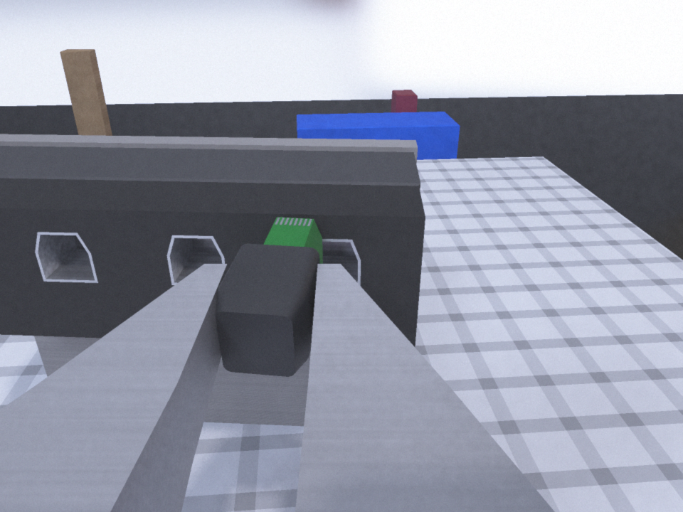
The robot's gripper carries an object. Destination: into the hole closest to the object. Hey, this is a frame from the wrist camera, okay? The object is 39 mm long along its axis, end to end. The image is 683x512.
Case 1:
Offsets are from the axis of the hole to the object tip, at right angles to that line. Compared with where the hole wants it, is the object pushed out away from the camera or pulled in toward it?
Pulled in

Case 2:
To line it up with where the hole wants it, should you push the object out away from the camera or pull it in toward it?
Push out

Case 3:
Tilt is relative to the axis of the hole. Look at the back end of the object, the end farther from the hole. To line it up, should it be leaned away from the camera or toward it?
Toward it

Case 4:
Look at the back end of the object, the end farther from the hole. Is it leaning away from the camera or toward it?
Away

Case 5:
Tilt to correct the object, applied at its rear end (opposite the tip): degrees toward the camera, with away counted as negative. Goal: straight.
3.7°

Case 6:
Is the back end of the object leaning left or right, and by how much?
Left, 3.0°

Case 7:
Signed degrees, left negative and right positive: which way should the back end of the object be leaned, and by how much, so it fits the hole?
+3.0°

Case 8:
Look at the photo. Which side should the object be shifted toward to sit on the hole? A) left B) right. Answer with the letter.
B

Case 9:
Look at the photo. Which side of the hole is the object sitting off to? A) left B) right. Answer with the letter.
A

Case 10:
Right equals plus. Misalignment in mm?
-10 mm
